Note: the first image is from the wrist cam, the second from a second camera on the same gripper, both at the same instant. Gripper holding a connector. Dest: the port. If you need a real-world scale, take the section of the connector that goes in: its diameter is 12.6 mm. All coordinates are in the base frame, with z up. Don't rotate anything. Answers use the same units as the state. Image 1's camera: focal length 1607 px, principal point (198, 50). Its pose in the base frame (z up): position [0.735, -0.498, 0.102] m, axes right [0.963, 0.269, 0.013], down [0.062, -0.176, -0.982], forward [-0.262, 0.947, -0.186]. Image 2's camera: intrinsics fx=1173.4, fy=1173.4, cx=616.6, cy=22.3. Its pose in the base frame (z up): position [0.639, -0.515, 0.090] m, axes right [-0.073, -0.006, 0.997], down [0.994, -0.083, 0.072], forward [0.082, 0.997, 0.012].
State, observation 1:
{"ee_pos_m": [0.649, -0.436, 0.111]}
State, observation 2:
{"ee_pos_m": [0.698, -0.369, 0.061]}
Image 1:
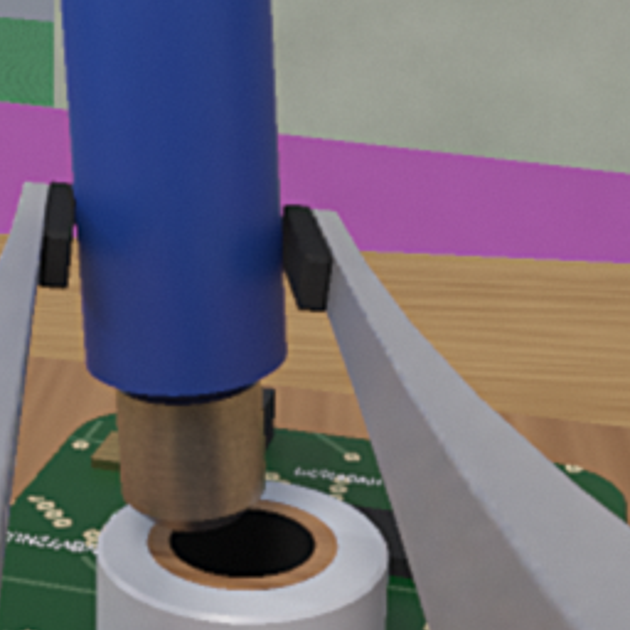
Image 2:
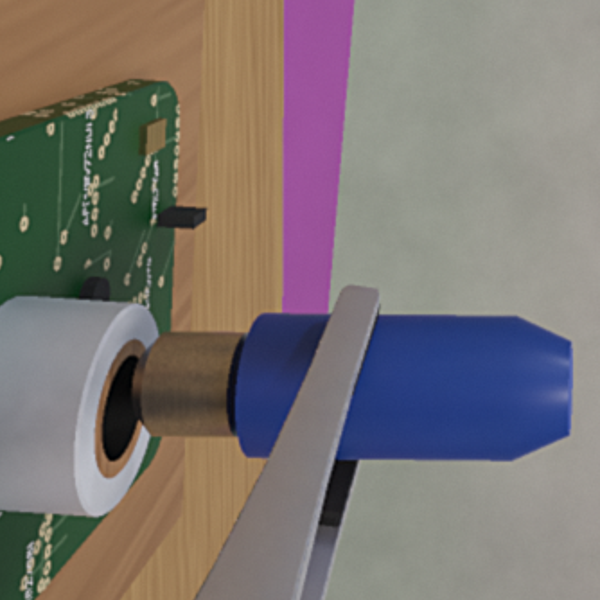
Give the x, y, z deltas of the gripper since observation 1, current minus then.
[0.049, 0.067, -0.050]
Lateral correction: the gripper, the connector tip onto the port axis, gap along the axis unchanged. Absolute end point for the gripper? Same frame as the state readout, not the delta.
[0.702, -0.368, 0.061]
